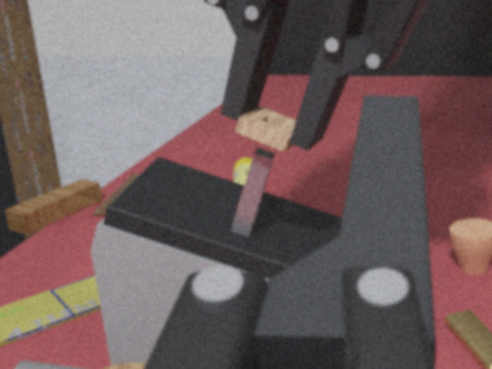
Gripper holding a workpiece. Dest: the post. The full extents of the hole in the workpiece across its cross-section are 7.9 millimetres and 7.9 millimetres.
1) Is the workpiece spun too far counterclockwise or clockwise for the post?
Clockwise
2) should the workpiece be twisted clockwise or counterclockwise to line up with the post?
counterclockwise
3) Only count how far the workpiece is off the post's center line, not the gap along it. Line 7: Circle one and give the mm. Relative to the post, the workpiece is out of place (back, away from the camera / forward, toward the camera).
Forward, toward the camera, 4 mm
